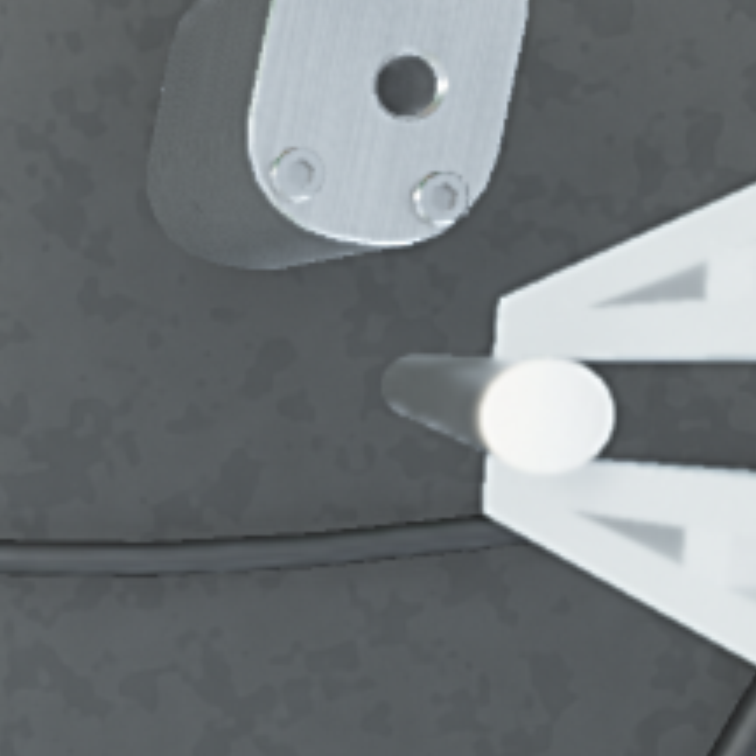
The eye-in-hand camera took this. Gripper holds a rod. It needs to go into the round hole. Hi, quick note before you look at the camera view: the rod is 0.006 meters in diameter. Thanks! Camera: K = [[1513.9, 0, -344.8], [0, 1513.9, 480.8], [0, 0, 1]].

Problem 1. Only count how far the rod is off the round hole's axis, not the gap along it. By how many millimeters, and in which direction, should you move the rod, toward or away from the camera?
8 mm away from the camera

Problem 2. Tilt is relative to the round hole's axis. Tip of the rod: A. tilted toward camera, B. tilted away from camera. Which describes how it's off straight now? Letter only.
B

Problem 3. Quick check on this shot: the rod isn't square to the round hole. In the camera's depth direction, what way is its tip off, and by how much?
Away from the camera, 20°

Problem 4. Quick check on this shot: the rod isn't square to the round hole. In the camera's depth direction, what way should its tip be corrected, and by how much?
Toward the camera, 20°

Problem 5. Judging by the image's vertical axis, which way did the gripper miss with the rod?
Down
